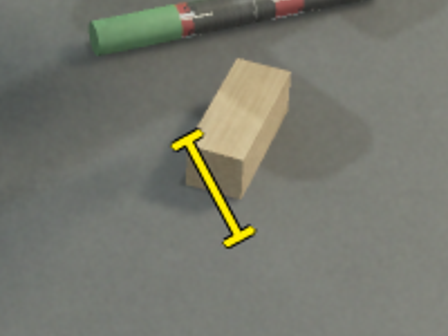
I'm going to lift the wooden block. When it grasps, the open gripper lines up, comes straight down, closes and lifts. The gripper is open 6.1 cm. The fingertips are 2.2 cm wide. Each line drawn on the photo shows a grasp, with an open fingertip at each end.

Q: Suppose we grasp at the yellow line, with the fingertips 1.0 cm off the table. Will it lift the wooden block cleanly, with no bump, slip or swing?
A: No.
